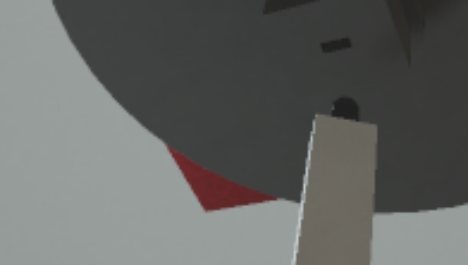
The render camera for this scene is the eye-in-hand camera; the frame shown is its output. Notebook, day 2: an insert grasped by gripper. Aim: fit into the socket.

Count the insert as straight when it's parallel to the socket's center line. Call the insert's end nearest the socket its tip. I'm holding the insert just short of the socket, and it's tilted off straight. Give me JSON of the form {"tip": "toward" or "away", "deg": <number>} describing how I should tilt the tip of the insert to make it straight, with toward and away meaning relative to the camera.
{"tip": "toward", "deg": 2.2}
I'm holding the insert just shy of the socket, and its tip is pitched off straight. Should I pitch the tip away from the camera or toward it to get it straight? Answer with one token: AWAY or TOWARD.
TOWARD
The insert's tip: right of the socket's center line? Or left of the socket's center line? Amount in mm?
Right, 2.4 mm
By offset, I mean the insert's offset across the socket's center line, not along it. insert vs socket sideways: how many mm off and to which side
2.4 mm, right
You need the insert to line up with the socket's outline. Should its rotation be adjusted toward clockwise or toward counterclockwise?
It should be adjusted toward counterclockwise.
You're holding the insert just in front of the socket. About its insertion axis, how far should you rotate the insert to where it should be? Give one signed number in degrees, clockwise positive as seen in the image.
-29.7°
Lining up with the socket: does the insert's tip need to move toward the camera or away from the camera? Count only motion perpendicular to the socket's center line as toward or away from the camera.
Toward
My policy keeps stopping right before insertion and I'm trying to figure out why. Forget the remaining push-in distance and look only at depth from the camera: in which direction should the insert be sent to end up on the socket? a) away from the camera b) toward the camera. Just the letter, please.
b
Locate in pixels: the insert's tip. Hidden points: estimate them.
(346, 98)
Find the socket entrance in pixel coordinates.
(336, 45)
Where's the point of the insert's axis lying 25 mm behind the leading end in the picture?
(334, 229)
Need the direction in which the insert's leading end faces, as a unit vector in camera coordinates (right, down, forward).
[0.13, -0.54, 0.83]
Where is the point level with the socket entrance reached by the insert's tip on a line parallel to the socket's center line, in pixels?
(348, 83)
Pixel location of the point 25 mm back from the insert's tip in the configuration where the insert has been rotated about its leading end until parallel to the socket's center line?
(328, 234)
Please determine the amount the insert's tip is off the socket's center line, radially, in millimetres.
6.6 mm
